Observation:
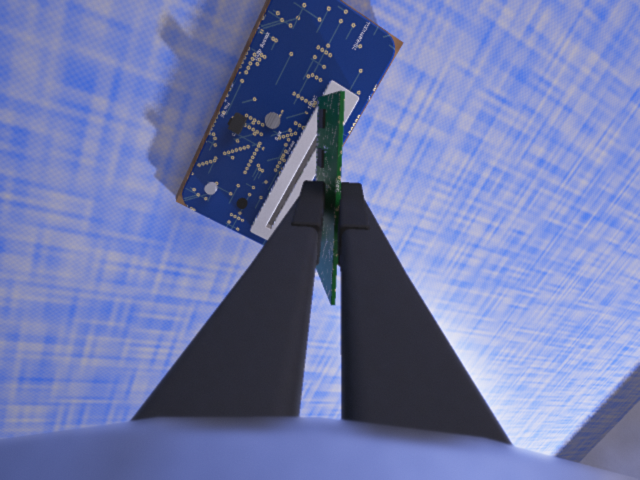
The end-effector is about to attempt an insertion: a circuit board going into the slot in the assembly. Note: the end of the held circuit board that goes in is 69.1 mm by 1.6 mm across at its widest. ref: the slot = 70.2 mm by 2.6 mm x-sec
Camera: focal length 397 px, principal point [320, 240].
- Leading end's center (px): [317, 184]
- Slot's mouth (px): [301, 168]
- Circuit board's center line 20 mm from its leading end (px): [325, 193]
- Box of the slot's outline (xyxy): [266, 100, 340, 228]
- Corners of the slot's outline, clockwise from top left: [335, 100], [340, 103], [270, 228], [266, 226]
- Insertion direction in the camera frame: [-0.04, -0.36, 0.93]
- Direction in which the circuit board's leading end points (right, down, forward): [-0.16, -0.29, 0.94]
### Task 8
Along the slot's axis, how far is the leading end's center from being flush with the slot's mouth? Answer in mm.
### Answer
Can't tell exactly when looking along the axis: roughly 13 to 34 mm. A look from the side would settle it.
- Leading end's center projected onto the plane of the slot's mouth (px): [315, 171]
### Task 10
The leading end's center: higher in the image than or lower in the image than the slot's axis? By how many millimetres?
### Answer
Lower, 1.7 mm
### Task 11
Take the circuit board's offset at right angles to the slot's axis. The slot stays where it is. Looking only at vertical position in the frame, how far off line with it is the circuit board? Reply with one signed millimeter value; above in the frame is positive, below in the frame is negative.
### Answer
-1.7 mm
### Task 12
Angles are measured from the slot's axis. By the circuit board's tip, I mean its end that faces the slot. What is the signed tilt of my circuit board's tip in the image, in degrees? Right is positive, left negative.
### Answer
-6°
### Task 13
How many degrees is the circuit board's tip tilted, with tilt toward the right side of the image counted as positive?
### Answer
-6°
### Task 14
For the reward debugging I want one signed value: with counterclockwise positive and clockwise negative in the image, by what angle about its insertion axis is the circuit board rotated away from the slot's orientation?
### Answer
28°
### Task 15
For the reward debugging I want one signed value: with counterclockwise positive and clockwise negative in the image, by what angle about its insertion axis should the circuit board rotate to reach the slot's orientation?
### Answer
-28°
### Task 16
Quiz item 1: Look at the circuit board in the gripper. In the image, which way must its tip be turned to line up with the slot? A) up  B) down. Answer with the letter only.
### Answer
A
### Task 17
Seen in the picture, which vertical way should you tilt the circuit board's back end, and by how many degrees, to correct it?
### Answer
Down, 4°
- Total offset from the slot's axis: 6.7 mm
